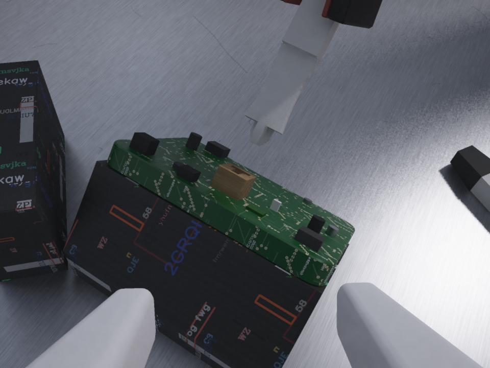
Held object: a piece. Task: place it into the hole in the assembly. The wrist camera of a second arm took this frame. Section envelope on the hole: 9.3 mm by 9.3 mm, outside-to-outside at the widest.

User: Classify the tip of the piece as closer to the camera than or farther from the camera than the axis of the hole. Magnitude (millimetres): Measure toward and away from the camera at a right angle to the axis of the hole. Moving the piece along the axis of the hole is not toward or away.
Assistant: Closer, 2 mm
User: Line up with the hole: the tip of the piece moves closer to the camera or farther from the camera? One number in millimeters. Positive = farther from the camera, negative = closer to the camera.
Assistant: +2
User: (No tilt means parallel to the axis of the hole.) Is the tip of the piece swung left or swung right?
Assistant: It's swung left.
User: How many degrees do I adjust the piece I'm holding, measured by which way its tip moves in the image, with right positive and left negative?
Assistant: 3°
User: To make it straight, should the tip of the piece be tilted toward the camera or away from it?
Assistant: The tip should be tilted 10° away from the camera.
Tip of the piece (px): (254, 143)
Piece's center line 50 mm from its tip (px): (311, 31)
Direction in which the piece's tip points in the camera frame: [-0.46, 0.89, 0.07]
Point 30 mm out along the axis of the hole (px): (268, 105)
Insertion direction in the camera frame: [-0.41, 0.88, 0.25]
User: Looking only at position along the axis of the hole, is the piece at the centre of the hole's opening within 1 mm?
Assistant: No
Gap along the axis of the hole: 14 mm
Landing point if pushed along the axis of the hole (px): (240, 173)
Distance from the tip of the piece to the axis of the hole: 3 mm
